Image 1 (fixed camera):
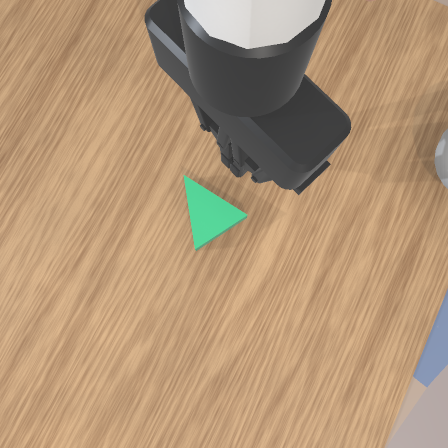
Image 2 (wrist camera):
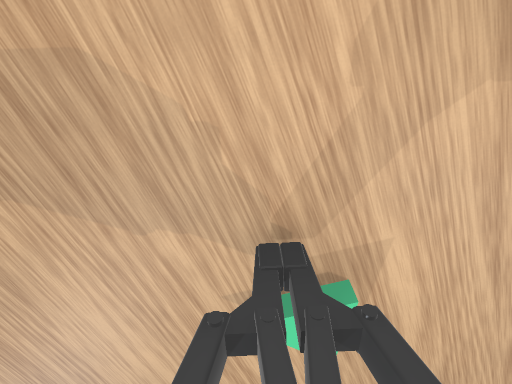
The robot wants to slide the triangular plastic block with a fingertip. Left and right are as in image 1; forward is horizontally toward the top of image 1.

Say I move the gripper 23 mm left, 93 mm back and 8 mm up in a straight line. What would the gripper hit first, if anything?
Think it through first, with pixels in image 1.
Path of the gripper's tip: (235, 163) to (200, 301)
Height above the table: 5 mm to 13 mm
After 21 mm, a finger hits the triangular plastic block at (230, 203).
Answer: The triangular plastic block
